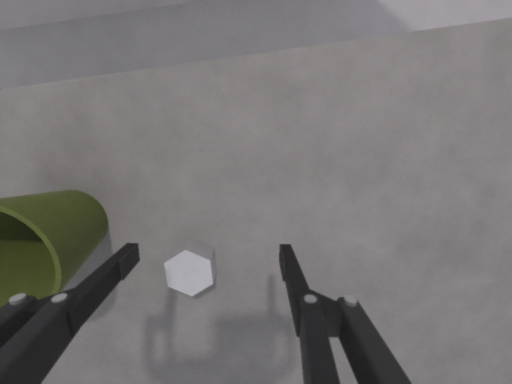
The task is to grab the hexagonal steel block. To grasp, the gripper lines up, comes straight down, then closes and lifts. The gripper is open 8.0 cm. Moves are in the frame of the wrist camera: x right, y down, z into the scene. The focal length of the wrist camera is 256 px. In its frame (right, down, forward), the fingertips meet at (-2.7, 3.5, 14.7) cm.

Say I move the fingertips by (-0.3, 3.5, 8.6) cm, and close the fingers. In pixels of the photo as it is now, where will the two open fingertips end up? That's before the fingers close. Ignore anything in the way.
(179, 267) and (267, 268)

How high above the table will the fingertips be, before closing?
1.6 cm

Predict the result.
A finger hits the hexagonal steel block on the way in.
